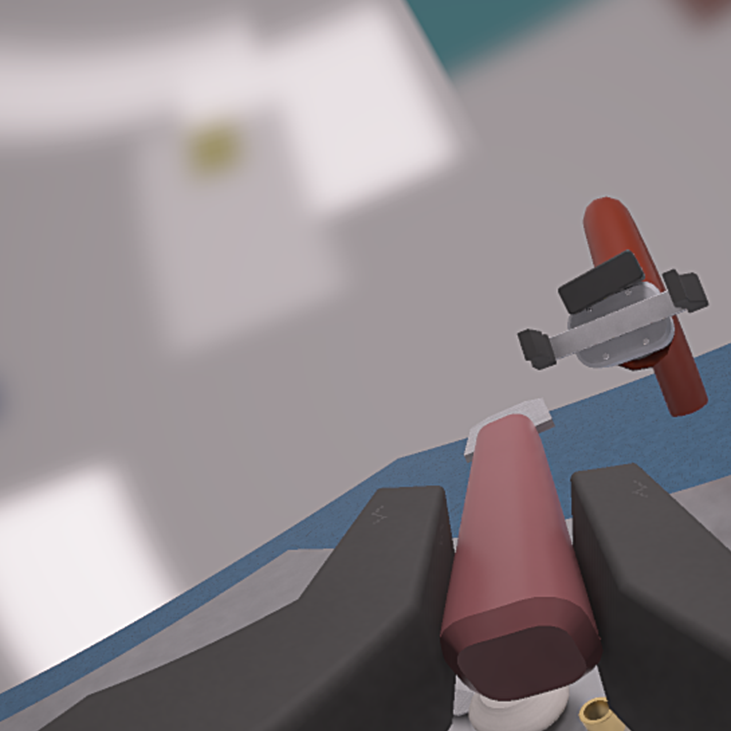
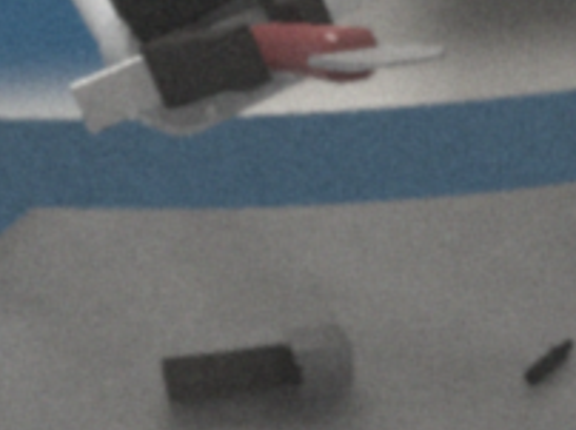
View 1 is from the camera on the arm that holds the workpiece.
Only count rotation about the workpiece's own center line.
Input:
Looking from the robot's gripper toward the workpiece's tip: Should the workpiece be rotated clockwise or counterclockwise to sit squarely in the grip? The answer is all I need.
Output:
clockwise

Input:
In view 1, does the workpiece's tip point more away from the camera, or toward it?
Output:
away

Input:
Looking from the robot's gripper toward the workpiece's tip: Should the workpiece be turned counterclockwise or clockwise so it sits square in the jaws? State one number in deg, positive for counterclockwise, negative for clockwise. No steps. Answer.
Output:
-18.4
